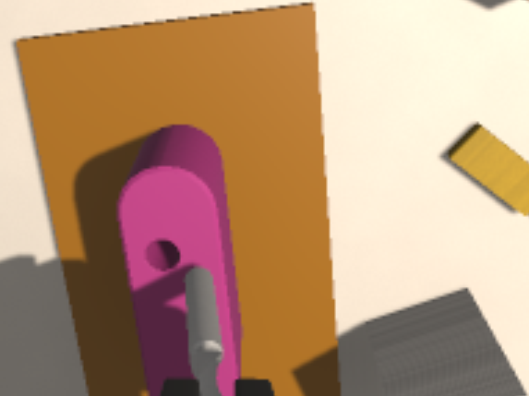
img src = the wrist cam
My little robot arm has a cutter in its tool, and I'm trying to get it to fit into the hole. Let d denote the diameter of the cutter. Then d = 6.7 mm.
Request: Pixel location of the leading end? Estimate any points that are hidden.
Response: (198, 278)

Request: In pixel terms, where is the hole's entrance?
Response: (162, 255)

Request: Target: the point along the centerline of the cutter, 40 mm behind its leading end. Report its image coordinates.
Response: (208, 375)

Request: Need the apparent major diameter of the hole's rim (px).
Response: 35 px

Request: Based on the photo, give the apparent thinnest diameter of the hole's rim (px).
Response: 31 px

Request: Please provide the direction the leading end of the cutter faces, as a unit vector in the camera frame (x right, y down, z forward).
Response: [0.00, -0.31, 0.95]

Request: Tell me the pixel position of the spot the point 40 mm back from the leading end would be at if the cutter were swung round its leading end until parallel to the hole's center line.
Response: (184, 381)

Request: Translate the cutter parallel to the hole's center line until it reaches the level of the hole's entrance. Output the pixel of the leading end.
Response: (199, 272)

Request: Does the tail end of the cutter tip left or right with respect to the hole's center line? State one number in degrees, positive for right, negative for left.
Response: 6

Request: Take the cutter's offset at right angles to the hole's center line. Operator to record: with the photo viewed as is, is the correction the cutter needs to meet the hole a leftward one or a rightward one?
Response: Leftward

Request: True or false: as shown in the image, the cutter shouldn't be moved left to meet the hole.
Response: False

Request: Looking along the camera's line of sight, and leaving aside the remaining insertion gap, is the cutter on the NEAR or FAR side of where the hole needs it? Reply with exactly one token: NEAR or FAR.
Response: FAR

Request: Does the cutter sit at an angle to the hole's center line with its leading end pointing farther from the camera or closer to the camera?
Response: Farther

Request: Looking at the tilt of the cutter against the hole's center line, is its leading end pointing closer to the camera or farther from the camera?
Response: Farther
